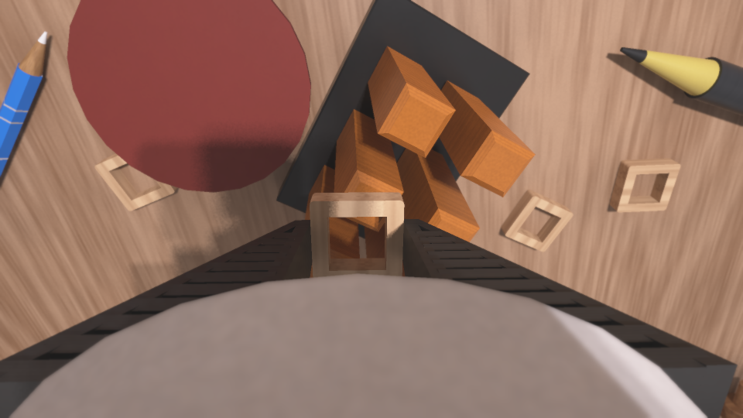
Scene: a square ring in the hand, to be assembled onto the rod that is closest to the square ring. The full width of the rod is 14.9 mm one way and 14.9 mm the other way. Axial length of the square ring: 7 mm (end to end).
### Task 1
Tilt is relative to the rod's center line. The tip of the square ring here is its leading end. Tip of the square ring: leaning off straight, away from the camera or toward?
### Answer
Away

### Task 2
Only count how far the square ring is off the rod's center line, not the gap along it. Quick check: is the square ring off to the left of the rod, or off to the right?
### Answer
It's off to the left.

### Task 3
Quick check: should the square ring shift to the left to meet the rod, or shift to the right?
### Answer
It should shift to the right.

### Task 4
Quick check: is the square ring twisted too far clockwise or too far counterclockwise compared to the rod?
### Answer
counterclockwise

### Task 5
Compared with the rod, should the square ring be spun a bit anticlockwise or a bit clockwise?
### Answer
clockwise

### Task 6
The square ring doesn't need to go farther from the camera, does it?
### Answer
No, it doesn't.
